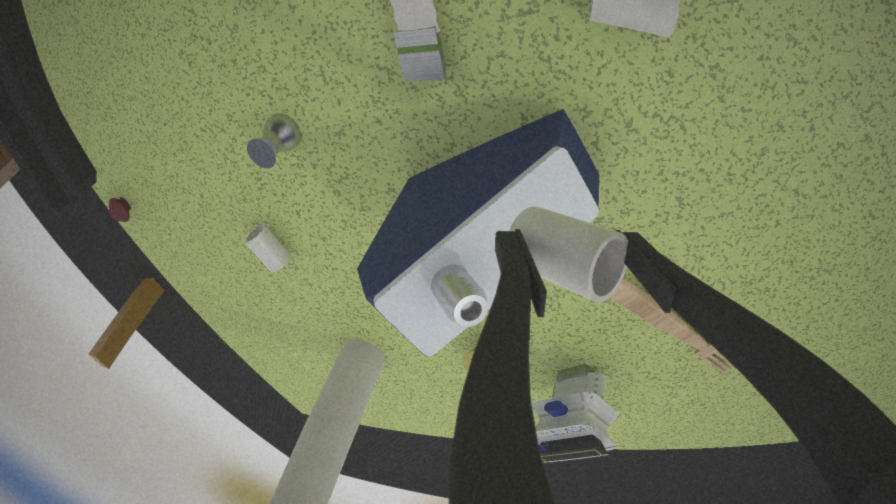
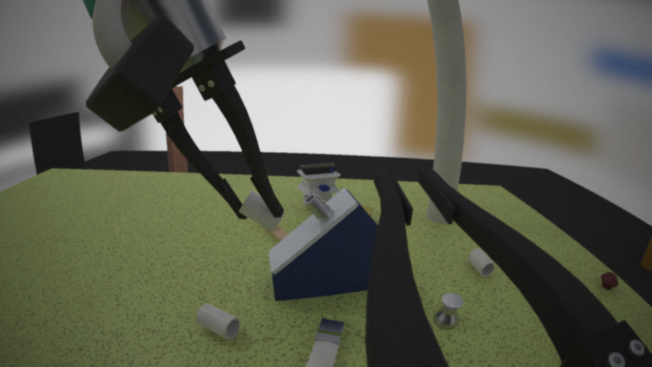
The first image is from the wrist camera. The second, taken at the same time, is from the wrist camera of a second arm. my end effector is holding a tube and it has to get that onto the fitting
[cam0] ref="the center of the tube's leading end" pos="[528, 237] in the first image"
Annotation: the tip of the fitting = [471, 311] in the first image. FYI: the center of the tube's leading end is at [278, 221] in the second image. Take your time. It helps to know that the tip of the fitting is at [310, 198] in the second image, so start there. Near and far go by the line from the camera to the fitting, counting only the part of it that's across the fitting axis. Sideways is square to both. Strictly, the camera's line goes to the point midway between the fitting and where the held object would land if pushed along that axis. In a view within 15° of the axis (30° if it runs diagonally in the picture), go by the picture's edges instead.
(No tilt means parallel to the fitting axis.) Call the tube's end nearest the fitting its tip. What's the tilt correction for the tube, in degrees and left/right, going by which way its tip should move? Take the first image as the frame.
14° right
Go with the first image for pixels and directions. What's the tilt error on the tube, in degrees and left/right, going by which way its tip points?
14° left
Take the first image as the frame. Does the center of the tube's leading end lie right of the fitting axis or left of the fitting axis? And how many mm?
right, 31 mm
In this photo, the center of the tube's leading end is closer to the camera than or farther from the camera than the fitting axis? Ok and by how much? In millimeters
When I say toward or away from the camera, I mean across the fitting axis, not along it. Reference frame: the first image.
closer, 11 mm
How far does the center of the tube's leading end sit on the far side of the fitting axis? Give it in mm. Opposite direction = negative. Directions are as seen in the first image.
-11
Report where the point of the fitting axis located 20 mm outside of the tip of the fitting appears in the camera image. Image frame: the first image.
[493, 341]
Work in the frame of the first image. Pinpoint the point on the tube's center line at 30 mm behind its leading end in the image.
[606, 266]
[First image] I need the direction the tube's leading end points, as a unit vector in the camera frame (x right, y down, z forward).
[-0.60, -0.29, 0.75]
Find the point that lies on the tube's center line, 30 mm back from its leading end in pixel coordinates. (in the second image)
[246, 201]
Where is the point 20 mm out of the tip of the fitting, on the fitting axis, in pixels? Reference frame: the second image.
[294, 182]
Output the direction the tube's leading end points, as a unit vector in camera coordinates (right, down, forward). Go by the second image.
[0.82, 0.54, 0.19]
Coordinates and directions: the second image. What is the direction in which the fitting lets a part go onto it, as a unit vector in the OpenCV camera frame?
[0.61, 0.69, 0.39]
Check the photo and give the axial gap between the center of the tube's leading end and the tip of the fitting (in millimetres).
9 mm
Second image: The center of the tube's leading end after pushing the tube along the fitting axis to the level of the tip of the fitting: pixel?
[285, 228]
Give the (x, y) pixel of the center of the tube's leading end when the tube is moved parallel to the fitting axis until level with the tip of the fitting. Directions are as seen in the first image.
[516, 228]
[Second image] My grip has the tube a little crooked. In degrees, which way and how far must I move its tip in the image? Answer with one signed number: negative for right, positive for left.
13°
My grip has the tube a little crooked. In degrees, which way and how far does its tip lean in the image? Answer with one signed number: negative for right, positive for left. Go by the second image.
-13°
